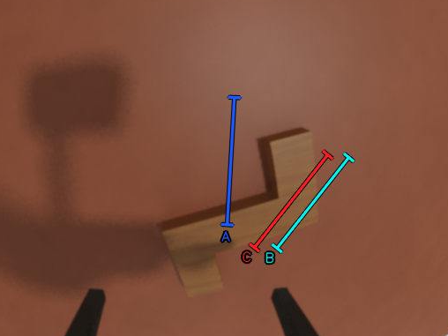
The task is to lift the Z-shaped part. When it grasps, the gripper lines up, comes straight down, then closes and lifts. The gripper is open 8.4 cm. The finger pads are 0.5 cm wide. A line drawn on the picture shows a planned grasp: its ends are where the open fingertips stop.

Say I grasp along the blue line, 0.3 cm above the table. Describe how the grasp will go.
A finger hits the Z-shaped part on the way in.
